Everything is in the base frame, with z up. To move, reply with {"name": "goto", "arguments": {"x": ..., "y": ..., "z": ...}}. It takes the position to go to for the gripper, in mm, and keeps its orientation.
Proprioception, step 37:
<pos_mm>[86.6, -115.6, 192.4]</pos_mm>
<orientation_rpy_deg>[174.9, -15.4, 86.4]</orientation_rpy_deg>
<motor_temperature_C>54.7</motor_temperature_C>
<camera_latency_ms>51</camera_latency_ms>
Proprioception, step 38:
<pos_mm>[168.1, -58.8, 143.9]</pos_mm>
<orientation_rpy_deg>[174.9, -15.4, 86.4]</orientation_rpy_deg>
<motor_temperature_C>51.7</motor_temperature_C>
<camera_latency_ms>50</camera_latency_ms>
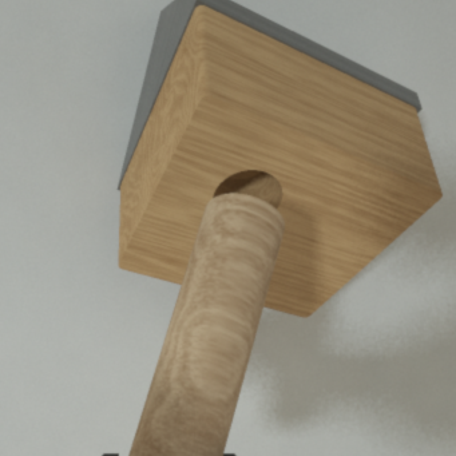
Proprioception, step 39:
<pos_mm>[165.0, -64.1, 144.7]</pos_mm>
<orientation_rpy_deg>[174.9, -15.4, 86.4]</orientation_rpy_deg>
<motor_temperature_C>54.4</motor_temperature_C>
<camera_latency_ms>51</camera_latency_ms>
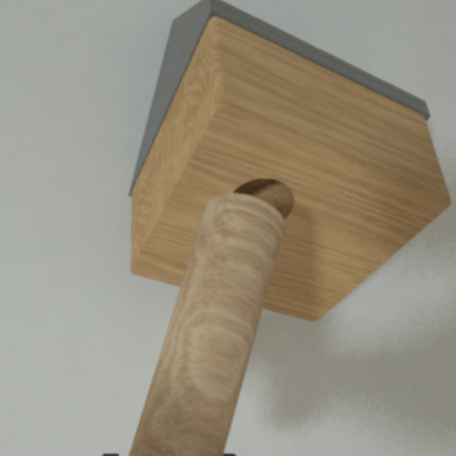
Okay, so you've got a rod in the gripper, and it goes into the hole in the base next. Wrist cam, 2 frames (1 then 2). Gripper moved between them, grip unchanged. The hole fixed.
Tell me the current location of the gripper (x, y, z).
[165.0, -64.1, 144.7]
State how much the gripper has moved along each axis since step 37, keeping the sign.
[78.4, 51.5, -47.7]
